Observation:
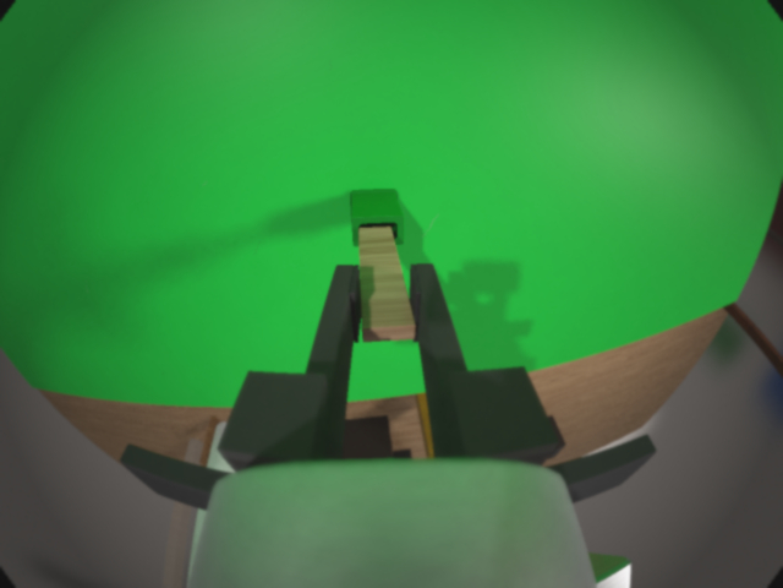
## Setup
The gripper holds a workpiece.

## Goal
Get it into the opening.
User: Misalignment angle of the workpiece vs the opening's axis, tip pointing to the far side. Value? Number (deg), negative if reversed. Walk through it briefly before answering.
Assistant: If it were straight, the workpiece would be seen about 24° from end-on
It's seen about 24° from end-on
Its tail end leans 24 - 24 = 0°
Answer: 0
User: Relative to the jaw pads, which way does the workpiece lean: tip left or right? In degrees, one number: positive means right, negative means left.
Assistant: -4
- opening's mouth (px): (378, 231)
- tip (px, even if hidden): (374, 232)
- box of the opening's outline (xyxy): [358, 222, 397, 241]
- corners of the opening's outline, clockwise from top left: (358, 223), (397, 222), (397, 239), (359, 241)
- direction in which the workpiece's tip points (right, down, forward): [-0.10, -0.59, 0.80]
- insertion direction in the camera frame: [-0.10, -0.59, 0.80]
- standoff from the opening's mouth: 1.1 mm
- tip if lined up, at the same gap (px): (378, 232)
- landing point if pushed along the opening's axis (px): (374, 231)
